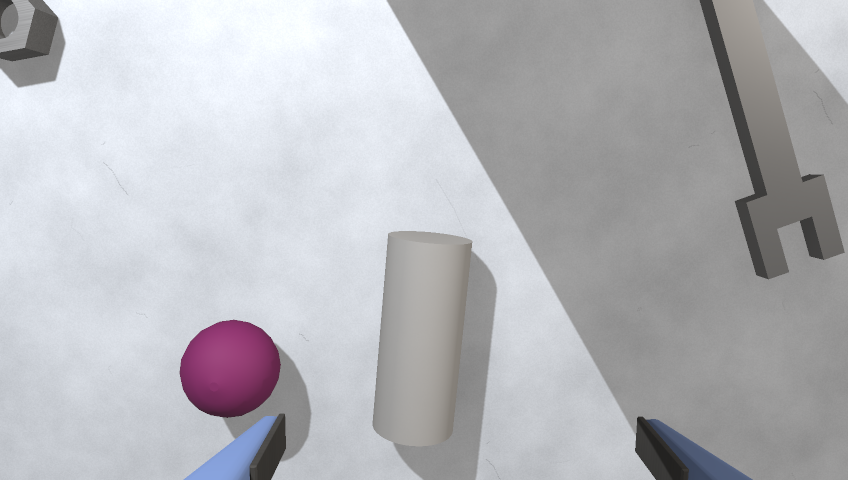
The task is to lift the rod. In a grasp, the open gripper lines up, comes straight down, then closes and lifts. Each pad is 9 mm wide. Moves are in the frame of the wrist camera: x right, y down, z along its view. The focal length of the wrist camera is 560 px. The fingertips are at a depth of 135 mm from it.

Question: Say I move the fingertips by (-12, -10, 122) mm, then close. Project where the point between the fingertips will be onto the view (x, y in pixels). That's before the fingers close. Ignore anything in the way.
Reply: (416, 319)

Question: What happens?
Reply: It slips out of the fingers as they lift.

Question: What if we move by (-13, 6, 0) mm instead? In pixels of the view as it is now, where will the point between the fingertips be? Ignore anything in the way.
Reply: (406, 456)
